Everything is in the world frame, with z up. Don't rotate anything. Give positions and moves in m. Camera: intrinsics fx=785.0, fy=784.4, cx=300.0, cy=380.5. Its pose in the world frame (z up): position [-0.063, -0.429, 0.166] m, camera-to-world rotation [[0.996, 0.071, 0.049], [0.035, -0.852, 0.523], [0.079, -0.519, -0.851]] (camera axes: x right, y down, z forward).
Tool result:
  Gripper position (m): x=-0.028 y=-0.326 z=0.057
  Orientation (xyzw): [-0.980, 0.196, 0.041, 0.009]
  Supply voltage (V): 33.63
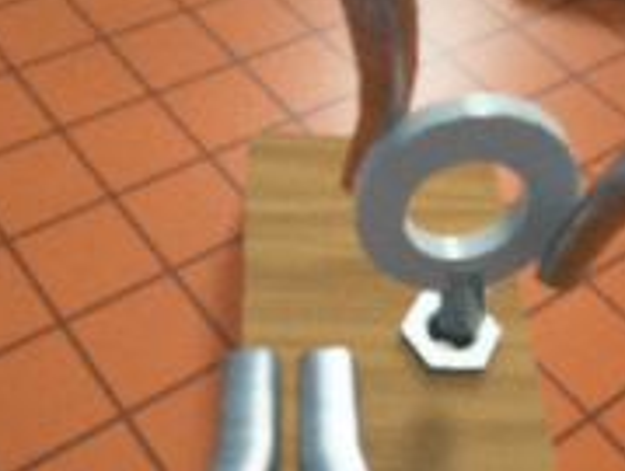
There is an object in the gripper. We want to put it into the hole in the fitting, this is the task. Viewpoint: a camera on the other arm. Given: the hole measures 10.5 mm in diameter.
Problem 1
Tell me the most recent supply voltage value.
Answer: 33.63 V
